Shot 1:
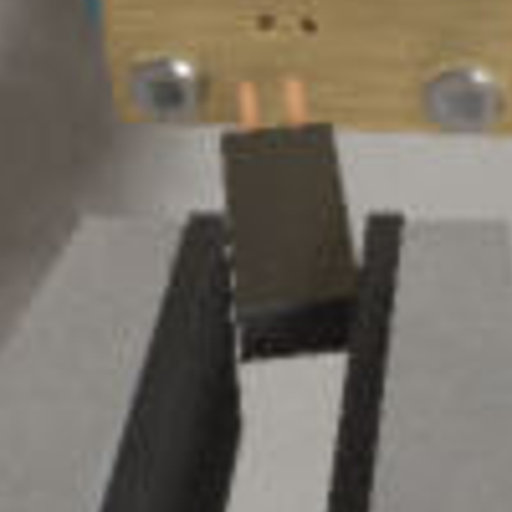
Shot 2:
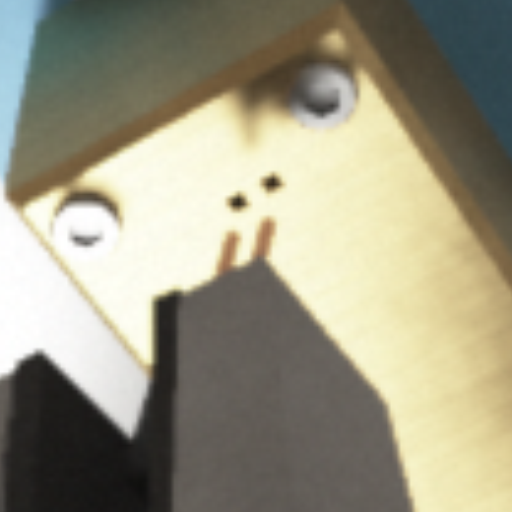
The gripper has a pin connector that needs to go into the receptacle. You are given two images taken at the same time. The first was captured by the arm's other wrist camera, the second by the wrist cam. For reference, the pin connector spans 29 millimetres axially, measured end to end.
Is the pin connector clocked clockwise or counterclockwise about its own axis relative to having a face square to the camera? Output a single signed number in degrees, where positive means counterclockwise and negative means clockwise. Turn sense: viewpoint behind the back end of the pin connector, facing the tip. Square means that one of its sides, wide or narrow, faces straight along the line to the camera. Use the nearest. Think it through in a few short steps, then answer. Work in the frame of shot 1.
Across its tip, its midline runs from (239, 90) to (299, 84)
Square to the camera, that would run from (239, 91) to (299, 83)
So it's rolled about 2° clockwise
=> -2
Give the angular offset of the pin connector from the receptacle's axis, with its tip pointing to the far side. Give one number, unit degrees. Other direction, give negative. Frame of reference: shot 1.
7
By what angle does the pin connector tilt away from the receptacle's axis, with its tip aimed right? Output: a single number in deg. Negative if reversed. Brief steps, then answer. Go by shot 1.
Tip at (269, 87)
20 mm back along its center line: (290, 248)
If it were straight, that would be at (214, 259)
The difference has a component of 68.4 px right
At about 14.99 px/mm, that's 68.4 / 14.99 = 4.6 mm
Its back end leans asin(4.6 / 20) = 13° that way, so its tip points left
=> -13
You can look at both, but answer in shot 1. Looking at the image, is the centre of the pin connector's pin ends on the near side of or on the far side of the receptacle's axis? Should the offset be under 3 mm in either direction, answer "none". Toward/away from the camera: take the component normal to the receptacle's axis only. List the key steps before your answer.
Shot 1: tip at (269, 87), receptacle at (285, 26)
Shot 2: tip at (251, 227), receptacle at (254, 193)
Let g be the gap along the axis, d the offset away from shot 1's camera, and s the offset to the right in shot 1
s ≈ 0.3 mm
In shot 1 it looks 4.7 mm out along the axis: 0.57 g + 0.82 d = 4.7
In shot 2 it looks 2.9 mm out along the axis: 0.5 g - 0.85 d + 0.14 s = 2.9
Solving: g = 7.1 mm, d = 0.8 mm
=> none
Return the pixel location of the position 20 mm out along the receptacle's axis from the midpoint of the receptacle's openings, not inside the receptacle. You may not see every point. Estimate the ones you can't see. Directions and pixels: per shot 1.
(233, 183)
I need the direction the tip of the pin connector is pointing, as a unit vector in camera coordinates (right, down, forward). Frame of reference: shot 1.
[-0.16, -0.60, 0.79]
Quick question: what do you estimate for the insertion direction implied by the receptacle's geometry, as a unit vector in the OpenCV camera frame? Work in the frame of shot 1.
[0.10, -0.64, 0.77]
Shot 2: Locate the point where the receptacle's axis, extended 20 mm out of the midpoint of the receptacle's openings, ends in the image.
(262, 323)
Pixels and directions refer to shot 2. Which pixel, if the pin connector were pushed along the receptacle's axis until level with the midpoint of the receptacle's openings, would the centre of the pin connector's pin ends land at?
(248, 185)
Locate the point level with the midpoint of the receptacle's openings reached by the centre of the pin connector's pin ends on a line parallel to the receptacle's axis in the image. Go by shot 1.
(286, 36)
